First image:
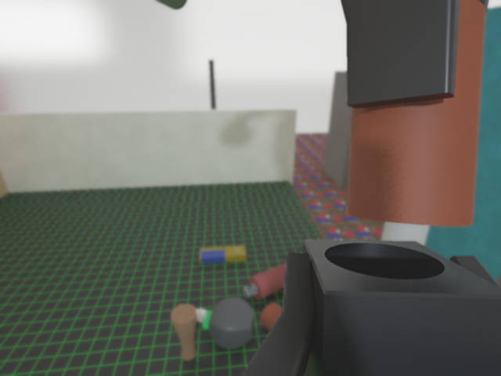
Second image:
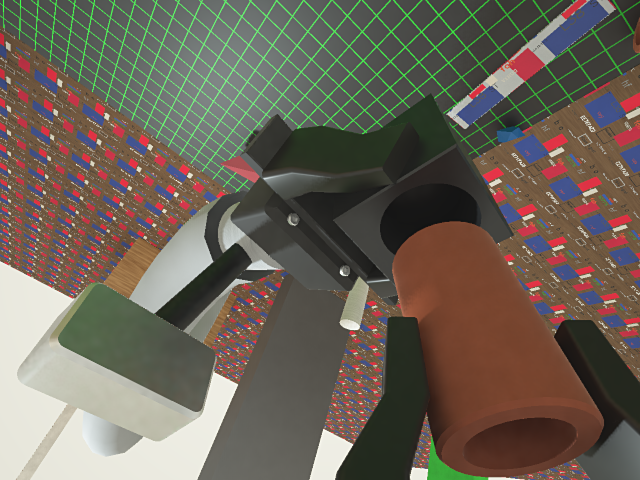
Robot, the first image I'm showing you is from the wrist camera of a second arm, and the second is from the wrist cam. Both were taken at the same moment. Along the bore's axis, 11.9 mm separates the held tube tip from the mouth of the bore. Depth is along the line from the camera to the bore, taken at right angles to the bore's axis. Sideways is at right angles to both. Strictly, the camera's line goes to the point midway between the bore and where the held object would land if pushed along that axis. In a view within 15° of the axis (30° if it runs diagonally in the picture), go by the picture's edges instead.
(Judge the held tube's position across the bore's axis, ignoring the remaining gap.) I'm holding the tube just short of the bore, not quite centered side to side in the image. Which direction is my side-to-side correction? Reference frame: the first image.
Leftward.
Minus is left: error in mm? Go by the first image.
6 mm
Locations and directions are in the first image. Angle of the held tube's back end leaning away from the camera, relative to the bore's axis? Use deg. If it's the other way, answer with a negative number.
+5
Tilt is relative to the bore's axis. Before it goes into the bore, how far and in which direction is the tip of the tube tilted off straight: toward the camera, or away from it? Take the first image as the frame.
5° toward the camera
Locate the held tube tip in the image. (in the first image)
[404, 217]
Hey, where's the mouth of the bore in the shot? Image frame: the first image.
[380, 257]
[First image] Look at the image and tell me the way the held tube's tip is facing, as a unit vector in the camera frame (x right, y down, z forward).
[-0.04, 1.00, 0.03]
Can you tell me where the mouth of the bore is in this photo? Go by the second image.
[429, 226]
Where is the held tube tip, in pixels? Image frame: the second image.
[443, 263]
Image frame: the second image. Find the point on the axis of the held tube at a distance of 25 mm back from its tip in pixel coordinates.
[470, 329]
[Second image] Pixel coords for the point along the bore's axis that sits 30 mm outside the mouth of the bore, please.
[448, 295]
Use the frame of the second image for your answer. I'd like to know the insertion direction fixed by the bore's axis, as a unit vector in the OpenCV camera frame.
[0.06, -0.62, 0.78]
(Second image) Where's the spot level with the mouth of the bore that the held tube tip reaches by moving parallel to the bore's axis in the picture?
[436, 239]
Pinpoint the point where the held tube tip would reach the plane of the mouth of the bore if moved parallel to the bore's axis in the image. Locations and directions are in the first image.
[402, 258]
